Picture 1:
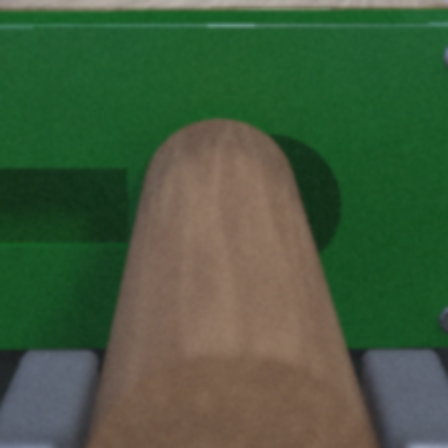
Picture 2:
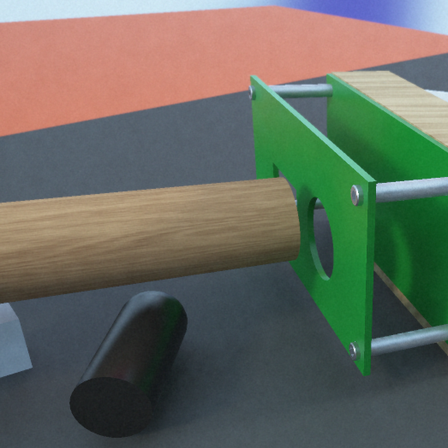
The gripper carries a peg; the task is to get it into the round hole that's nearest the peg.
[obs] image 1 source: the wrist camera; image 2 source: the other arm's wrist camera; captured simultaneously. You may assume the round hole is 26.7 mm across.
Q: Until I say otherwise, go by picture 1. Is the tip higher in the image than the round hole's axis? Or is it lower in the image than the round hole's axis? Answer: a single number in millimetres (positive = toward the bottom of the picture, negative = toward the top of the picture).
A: -4.2
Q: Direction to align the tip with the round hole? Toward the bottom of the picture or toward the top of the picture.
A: Down
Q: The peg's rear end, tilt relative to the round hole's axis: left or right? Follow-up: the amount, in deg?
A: Right, 1°
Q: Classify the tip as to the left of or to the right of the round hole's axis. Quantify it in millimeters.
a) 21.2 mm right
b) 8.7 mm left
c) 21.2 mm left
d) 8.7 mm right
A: b
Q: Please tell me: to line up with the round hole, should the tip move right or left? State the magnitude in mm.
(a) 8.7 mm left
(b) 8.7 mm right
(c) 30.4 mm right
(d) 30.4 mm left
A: b
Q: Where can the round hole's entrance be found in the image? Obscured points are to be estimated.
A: [267, 206]
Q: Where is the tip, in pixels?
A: [219, 193]
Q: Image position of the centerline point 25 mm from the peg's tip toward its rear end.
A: [220, 232]
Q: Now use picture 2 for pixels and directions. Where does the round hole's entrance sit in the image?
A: [319, 239]
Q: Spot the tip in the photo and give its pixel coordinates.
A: [287, 219]
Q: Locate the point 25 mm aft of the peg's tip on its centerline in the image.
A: [206, 228]
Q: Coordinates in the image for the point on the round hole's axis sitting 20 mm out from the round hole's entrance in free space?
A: [256, 247]
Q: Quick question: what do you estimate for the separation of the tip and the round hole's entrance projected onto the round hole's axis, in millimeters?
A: 7.8 mm
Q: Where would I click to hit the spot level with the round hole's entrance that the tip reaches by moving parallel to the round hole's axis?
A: [311, 216]
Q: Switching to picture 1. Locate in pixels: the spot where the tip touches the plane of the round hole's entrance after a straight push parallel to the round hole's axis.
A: [219, 183]
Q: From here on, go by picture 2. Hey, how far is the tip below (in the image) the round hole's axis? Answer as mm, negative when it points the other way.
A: -7.5
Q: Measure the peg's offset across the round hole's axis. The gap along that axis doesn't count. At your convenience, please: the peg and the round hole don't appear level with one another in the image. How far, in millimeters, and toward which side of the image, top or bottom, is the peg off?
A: Toward the top, 7.5 mm
